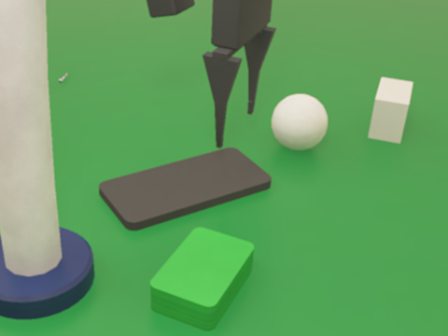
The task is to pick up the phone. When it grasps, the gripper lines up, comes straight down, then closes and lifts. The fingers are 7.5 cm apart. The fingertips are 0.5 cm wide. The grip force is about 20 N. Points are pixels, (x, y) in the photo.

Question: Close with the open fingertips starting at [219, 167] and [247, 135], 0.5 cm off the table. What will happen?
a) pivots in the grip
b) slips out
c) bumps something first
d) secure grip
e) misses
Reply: c
